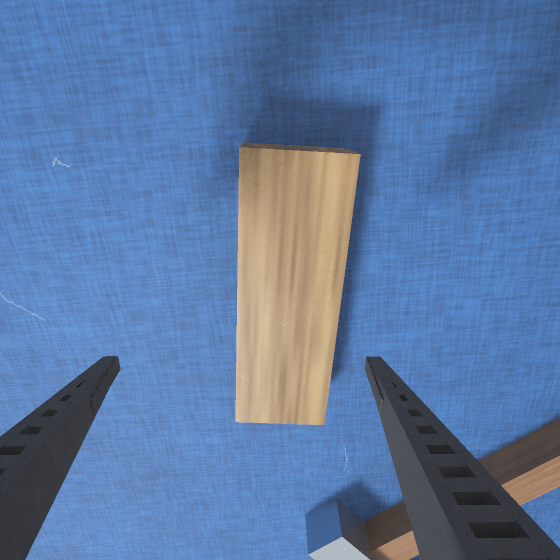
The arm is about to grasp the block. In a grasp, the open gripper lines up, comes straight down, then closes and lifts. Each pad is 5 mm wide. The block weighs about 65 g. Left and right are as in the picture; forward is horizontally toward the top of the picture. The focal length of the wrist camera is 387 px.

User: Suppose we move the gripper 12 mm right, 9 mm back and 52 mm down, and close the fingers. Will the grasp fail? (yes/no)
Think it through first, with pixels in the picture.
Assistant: Open fingertips: [192, 311] and [366, 311]
Their height above the table: 5 mm
Way in: clear.
The fingers overlap it by 17 mm from their tips.
Width at the pads: 41 mm
Once gripped, the pads press on it head-on.
Weight: about 65 g
Center of mass: [287, 296], 10 mm horizontally from the middle of where it's gripped
The pads can hold that.
Answer: no

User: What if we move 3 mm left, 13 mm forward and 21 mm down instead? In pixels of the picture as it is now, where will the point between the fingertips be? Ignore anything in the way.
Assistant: [237, 299]

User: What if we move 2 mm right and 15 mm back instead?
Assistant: [251, 400]
